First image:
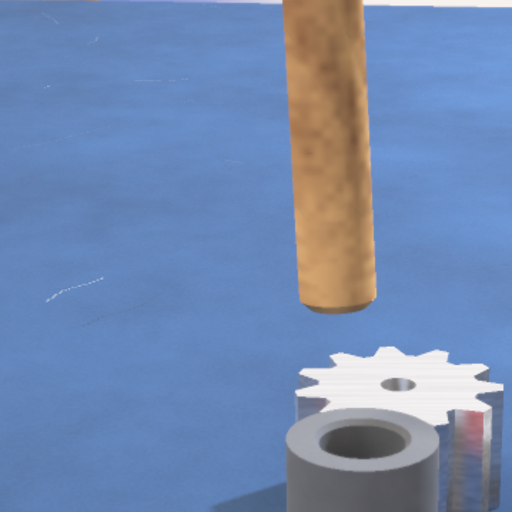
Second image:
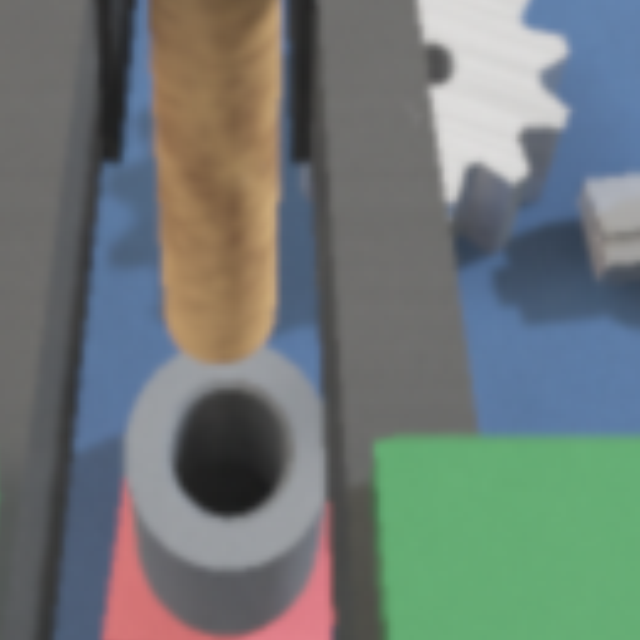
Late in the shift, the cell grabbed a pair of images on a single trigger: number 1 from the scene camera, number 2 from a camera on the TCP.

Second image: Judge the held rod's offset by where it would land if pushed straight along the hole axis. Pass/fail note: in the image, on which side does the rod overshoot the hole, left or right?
Left
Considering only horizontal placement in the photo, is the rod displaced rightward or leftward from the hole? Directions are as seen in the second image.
It's displaced leftward.
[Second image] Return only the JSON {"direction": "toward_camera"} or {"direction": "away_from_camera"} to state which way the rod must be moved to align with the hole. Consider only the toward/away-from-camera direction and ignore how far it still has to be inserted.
{"direction": "toward_camera"}
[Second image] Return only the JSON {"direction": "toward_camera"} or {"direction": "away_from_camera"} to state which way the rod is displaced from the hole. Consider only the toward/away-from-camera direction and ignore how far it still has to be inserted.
{"direction": "away_from_camera"}
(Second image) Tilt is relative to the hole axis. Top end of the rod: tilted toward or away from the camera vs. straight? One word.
away
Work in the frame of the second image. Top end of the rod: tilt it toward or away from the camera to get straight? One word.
toward
